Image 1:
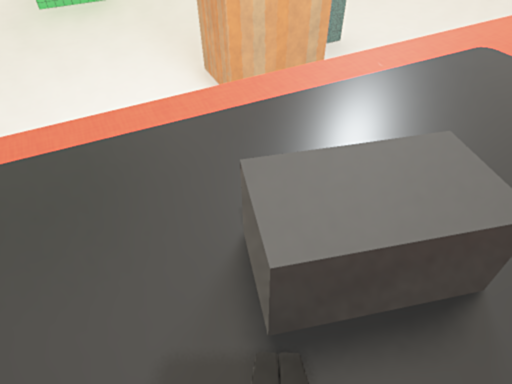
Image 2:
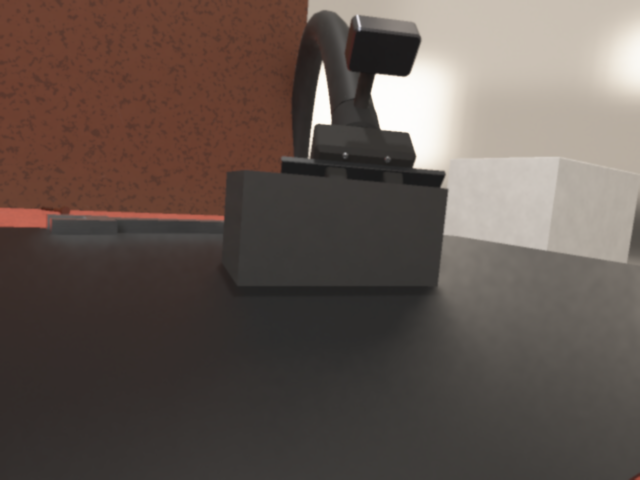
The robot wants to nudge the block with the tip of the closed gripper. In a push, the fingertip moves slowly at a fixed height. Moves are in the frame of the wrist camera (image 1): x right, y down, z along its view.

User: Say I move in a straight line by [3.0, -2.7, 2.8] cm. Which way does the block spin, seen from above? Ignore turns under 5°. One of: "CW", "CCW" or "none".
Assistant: CW
